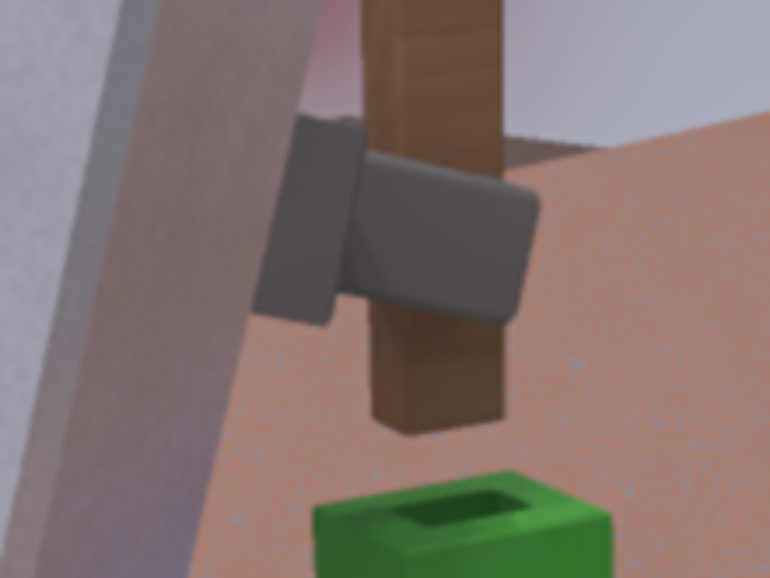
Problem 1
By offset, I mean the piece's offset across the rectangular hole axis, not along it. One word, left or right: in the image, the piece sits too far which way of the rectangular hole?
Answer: left
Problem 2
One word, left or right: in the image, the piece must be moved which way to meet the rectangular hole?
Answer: right
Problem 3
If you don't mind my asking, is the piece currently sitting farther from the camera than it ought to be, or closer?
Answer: farther
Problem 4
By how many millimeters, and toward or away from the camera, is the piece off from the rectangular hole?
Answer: 2.0 mm away from the camera.
